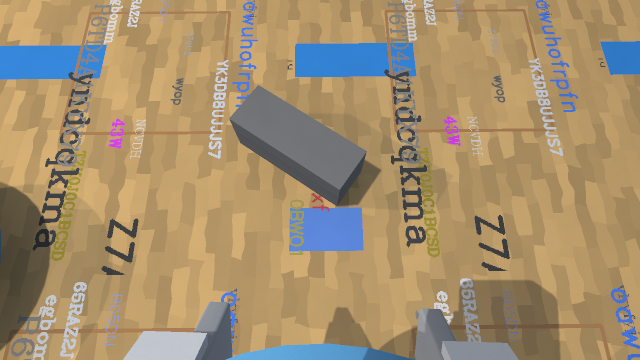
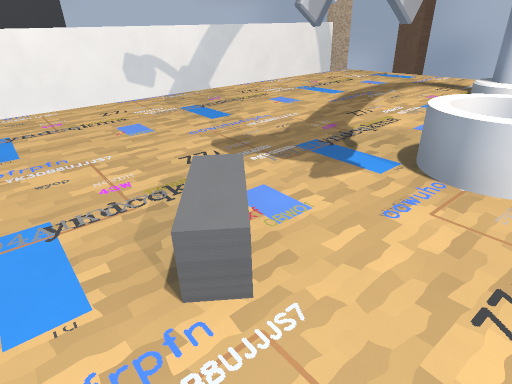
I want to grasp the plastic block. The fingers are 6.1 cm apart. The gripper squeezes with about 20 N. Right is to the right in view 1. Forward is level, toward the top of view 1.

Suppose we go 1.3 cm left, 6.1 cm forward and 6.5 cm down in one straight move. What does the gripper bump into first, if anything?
Nothing
